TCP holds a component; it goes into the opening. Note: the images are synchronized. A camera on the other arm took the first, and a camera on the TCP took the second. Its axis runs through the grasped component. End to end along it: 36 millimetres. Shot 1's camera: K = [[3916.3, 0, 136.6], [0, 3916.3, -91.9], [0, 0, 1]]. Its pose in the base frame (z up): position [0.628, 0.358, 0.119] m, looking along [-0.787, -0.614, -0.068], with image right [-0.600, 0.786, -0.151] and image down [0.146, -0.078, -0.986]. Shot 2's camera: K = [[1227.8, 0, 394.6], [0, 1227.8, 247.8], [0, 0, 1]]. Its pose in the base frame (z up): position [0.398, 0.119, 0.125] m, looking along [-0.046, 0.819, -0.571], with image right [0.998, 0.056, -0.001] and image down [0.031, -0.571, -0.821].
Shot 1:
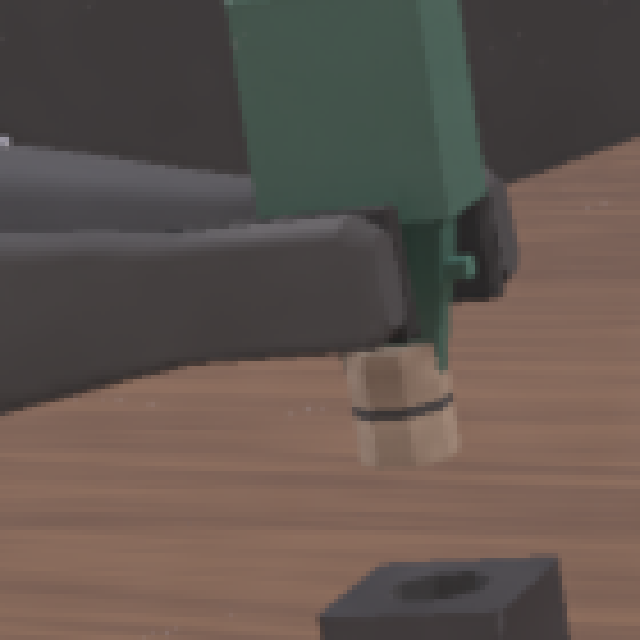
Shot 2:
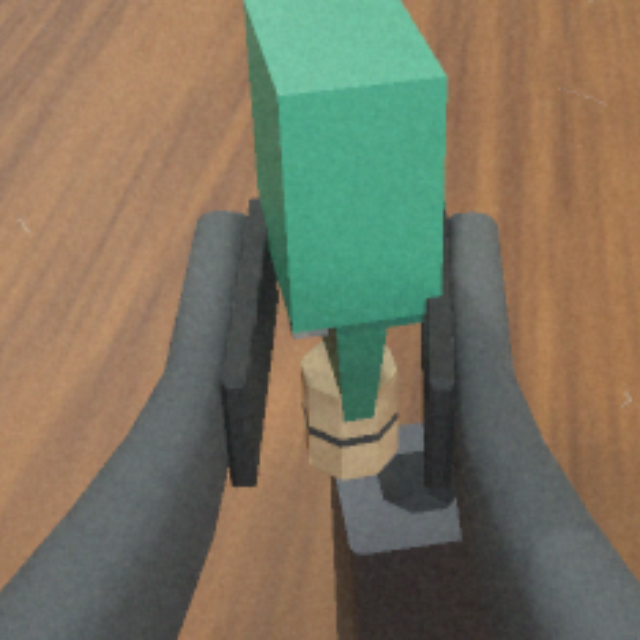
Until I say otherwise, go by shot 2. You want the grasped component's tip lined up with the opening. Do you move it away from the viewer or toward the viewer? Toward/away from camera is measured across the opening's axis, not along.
Away
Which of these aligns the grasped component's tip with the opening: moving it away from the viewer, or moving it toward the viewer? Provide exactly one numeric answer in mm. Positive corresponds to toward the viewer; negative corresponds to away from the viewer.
-4.4
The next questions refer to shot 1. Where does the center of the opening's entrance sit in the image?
[439, 586]
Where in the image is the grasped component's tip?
[410, 457]
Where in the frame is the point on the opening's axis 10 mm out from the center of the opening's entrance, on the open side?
[419, 453]
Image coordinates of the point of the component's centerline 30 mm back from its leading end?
[352, 64]
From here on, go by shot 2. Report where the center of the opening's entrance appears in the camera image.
[420, 480]
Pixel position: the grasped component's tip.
[351, 448]
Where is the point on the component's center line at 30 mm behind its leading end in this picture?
[341, 121]
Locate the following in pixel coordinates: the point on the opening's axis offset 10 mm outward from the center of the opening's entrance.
[422, 394]
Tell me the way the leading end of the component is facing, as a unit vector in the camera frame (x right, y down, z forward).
[0.00, 0.82, 0.57]
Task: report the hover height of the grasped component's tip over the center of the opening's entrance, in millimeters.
8.2 mm
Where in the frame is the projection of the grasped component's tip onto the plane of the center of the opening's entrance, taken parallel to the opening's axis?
[353, 519]
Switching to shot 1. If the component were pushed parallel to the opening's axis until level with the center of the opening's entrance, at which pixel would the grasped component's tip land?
[426, 563]
